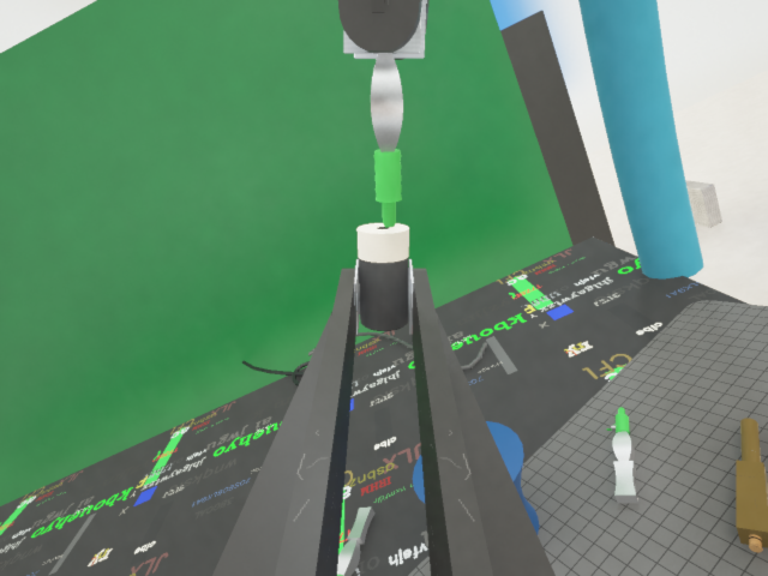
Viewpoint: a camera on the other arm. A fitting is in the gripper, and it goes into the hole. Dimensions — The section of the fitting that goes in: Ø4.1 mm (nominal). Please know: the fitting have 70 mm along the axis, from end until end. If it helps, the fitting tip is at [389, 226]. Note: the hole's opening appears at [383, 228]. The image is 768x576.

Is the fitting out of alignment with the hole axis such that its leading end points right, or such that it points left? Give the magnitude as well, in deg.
Right, 1°

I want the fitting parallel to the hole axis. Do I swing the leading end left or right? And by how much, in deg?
Left, 1°

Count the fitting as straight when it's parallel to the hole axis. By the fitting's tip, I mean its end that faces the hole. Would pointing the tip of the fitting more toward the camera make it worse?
No

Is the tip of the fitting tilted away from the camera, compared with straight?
Yes

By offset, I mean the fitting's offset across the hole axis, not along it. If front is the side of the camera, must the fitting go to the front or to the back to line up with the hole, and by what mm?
To the back, 10 mm.

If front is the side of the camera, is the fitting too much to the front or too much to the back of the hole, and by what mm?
Too much to the front, 10 mm.

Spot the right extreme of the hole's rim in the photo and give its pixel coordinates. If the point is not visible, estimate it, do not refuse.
[389, 228]

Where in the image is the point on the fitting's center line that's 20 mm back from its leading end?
[387, 158]

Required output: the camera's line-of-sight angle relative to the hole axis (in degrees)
78°

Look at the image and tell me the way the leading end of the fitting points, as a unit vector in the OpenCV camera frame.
[0.03, 0.90, 0.43]

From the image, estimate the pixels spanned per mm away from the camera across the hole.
0.6

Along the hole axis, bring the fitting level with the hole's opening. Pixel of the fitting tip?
[389, 235]

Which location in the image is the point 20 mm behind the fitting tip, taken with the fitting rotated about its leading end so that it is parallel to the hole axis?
[388, 158]

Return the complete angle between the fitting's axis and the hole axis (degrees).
6°

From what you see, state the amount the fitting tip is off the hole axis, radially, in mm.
11 mm
